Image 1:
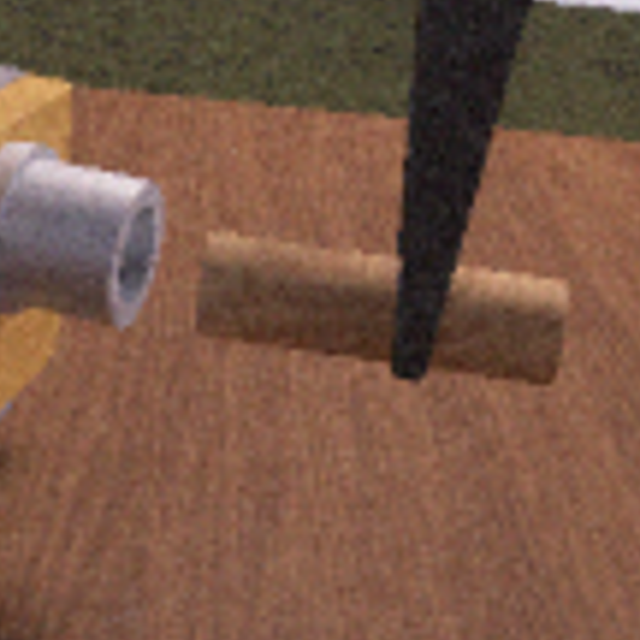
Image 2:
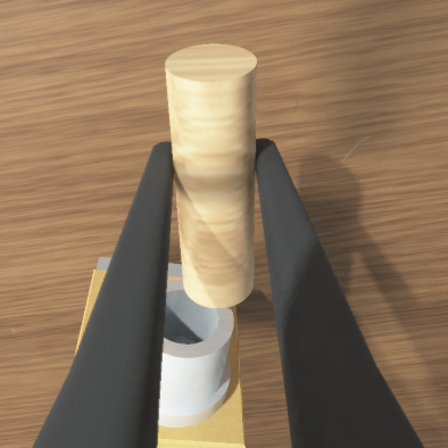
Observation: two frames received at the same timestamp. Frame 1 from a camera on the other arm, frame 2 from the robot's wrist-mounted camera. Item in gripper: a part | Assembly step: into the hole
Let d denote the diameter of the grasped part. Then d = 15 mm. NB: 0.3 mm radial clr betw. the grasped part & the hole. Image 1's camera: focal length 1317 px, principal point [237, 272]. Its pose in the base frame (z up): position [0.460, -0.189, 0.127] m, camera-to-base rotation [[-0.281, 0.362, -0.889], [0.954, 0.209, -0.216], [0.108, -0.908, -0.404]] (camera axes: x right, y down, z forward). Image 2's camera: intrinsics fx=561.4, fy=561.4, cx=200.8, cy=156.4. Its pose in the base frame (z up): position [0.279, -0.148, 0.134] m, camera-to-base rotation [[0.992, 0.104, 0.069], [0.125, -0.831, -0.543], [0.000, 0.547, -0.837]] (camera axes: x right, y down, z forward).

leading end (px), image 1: [204, 283]
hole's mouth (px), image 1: [137, 255]
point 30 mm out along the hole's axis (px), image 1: [331, 298]
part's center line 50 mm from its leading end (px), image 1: [553, 333]
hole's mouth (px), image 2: [184, 315]
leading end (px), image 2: [218, 281]
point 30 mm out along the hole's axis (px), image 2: [201, 211]
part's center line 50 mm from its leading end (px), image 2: [210, 63]
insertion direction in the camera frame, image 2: [-0.12, 0.83, 0.54]
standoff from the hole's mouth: 12.3 mm
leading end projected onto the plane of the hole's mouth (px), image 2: [210, 320]
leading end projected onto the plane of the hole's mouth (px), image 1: [123, 265]
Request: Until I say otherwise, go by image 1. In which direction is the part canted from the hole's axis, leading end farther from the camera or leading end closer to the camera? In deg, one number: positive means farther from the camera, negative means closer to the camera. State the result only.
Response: -9
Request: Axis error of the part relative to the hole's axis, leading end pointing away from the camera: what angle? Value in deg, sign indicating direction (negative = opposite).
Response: -9
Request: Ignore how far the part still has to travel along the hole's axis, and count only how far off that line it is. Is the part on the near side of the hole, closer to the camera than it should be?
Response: Yes
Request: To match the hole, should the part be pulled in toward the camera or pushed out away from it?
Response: Pushed out
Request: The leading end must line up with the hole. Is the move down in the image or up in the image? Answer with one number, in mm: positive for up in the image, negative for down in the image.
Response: 1.9
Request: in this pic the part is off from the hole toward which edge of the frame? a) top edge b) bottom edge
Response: b
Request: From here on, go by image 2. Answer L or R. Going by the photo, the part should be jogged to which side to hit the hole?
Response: L
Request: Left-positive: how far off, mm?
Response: -6.0 mm
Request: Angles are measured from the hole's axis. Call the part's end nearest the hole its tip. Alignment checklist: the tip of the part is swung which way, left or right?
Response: right
